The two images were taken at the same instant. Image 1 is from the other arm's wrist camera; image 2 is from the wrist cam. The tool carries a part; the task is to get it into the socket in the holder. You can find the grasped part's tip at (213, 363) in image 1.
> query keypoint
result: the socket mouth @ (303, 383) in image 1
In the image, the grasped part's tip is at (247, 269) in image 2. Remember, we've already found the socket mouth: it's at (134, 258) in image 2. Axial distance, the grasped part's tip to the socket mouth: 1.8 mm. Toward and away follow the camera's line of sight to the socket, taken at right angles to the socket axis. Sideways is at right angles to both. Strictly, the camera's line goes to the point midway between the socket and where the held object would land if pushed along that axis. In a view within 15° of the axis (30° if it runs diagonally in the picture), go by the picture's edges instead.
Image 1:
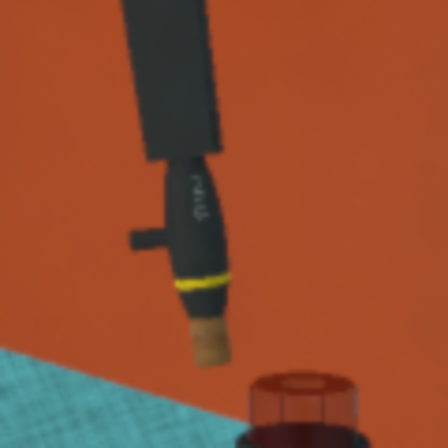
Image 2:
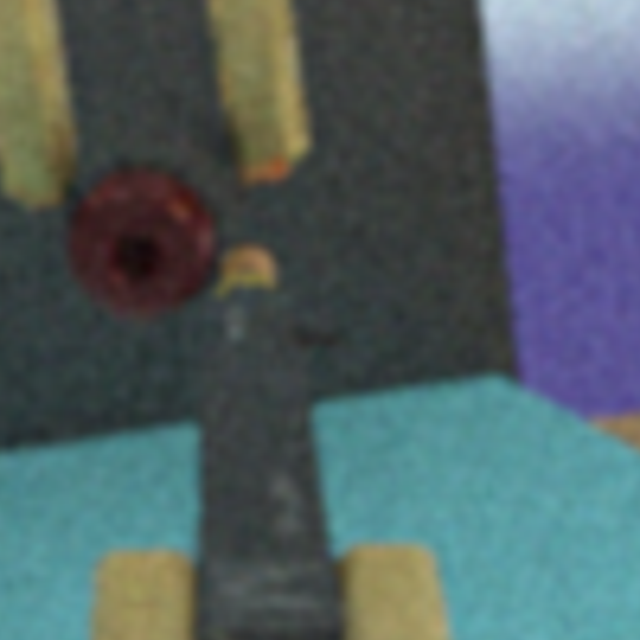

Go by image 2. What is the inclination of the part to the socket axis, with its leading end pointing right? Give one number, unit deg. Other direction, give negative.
-7
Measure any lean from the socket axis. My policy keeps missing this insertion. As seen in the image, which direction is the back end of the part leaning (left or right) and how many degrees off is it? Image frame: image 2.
Right, 7 degrees
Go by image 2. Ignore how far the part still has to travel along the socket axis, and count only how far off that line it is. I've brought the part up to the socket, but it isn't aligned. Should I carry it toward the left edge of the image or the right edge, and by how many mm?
The left edge, 8.8 mm
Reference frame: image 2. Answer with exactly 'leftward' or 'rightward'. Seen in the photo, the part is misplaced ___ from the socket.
rightward
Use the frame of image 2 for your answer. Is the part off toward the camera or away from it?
toward
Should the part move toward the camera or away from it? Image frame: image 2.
away
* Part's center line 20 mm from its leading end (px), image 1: (187, 172)
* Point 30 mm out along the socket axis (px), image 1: (306, 91)
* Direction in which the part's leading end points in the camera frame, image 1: [0.12, 0.98, 0.18]
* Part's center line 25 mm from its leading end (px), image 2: (254, 393)
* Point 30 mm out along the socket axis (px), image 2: (68, 402)
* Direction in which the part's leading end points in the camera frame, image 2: [-0.02, -0.37, 0.93]
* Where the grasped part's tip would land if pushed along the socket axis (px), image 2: (250, 261)
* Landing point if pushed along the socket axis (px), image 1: (213, 380)
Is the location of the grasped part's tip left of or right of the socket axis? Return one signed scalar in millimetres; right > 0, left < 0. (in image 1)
-9.4
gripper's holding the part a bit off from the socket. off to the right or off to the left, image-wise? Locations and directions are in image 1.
to the left
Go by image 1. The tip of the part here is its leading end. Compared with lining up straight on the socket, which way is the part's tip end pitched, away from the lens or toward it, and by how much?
Toward the lens, 2°
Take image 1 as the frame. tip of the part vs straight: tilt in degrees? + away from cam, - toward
-2°
